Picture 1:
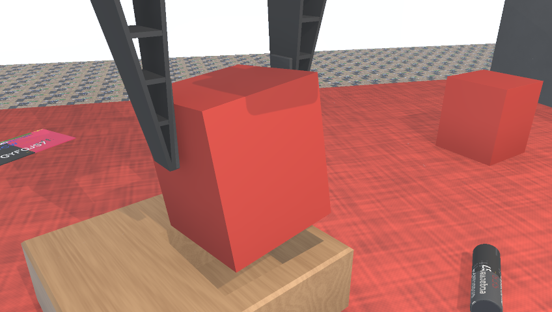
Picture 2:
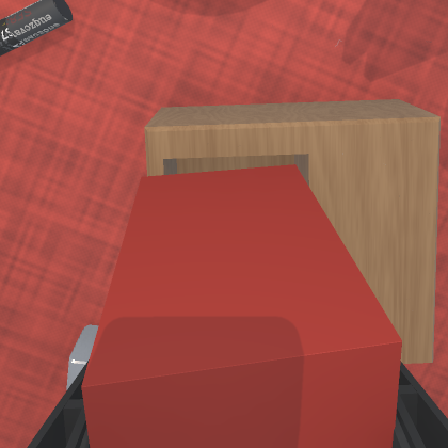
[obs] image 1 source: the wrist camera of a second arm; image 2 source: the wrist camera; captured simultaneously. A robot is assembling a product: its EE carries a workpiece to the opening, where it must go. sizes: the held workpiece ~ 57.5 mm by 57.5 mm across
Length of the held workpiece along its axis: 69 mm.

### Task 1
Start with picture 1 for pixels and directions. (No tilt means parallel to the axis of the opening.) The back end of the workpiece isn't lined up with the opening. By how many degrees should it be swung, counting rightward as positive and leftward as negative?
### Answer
+7.8°

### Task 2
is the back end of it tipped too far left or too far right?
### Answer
left

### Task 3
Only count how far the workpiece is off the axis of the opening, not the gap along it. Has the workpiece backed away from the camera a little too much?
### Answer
Yes

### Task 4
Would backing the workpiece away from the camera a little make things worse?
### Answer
Yes

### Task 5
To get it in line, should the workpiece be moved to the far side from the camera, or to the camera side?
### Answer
To the camera side, 4.3 mm.

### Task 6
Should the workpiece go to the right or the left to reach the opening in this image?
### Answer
The left
